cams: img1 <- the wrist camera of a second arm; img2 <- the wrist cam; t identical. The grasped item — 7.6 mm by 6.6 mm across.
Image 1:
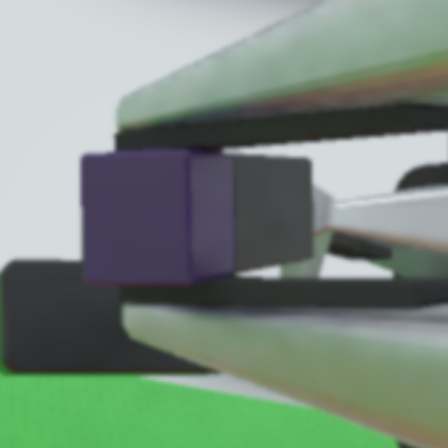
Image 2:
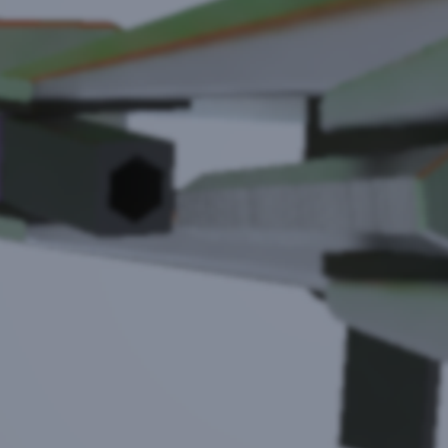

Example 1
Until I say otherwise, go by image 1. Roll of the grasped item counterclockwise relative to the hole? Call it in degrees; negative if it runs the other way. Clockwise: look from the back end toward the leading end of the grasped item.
4
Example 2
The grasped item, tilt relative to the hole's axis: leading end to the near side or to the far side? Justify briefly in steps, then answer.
Leading end at x=308, y=209
50 mm back along its center line: x=301, y=257
If it were straight, that would be at x=392, y=203
The difference has a component of 90.6 px to the far side
At about 6.16 px/mm, that's 90.6 / 6.16 = 14.7 mm
Its back end leans asin(14.7 / 50) = 17° that way, so its leading end points to the near side
Final answer: Near side
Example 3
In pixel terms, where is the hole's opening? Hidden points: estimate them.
x=268, y=209
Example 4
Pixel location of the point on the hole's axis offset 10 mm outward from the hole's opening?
x=293, y=207
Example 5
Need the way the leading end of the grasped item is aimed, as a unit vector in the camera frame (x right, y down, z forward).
[-0.09, -0.13, -0.99]
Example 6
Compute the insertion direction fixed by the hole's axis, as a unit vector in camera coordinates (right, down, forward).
[-0.37, 0.05, -0.93]
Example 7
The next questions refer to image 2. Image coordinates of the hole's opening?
x=136, y=189
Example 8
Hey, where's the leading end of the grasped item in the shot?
x=204, y=207
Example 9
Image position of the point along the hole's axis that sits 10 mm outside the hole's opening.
x=177, y=202
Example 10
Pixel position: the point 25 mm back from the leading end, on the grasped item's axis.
x=265, y=205
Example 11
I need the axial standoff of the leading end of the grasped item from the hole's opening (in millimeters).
15.9
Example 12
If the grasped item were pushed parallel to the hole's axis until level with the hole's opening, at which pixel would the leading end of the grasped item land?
x=137, y=186
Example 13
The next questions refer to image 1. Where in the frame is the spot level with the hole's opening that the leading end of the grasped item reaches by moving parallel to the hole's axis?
x=270, y=212
